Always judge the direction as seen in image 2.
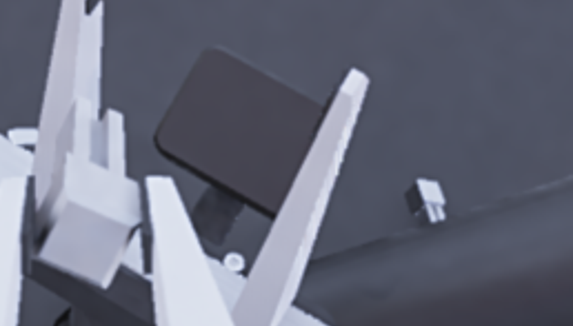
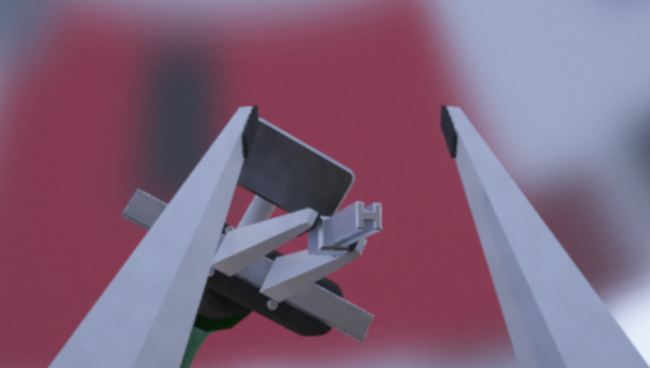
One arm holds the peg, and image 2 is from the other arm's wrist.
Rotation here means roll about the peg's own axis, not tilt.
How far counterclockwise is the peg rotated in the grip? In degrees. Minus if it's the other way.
25.2

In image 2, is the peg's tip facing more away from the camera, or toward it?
toward

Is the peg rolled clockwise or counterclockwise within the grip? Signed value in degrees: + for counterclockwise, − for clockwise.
25.2

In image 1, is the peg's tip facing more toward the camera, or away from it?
away
